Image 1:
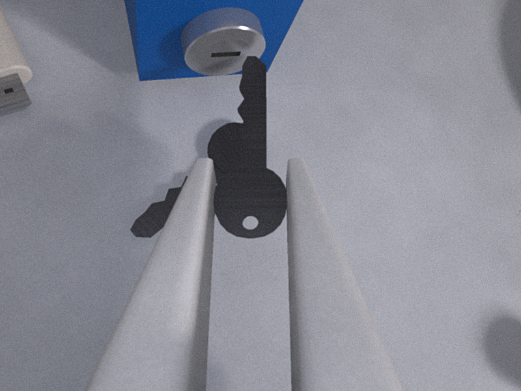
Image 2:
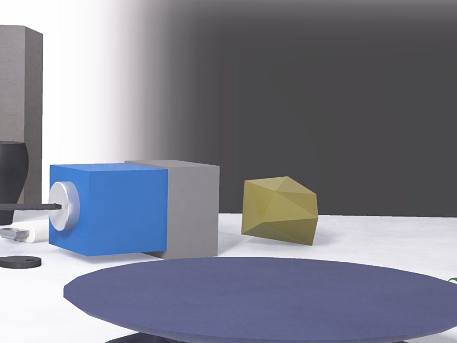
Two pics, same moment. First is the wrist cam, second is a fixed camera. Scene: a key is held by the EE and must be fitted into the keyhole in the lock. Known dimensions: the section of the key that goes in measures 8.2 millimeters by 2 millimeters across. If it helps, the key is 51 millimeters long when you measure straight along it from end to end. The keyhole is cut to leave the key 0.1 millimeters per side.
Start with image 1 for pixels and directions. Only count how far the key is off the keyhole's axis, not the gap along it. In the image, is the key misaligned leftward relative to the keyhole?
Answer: No
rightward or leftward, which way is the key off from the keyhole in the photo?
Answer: rightward
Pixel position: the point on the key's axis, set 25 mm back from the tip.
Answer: (251, 140)
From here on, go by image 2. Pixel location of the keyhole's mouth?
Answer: (57, 206)
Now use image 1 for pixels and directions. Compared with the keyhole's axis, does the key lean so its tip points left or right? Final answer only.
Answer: Right
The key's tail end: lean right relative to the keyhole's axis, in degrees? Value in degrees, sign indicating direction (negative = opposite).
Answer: -13
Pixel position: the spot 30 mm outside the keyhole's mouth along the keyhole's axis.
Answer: (250, 154)
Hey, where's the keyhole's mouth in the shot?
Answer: (225, 54)
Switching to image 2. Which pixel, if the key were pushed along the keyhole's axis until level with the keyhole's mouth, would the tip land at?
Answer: (64, 206)
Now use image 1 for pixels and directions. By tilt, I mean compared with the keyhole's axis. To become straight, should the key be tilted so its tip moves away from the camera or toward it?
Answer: It should be tilted so its tip moves toward the camera.
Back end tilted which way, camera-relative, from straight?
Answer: Toward the camera.
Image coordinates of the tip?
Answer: (251, 58)
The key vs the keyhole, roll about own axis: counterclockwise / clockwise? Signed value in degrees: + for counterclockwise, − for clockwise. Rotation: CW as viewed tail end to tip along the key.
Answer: +15
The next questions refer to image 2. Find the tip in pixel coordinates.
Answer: (60, 207)
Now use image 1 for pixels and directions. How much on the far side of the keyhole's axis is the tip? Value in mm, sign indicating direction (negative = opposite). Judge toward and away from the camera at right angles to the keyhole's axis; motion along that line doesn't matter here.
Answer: +2
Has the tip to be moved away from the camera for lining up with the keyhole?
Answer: No
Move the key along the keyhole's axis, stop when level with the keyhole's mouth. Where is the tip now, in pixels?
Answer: (250, 52)
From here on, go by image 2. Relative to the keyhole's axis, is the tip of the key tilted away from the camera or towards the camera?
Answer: Towards
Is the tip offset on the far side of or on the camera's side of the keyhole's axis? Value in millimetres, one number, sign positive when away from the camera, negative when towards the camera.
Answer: -7
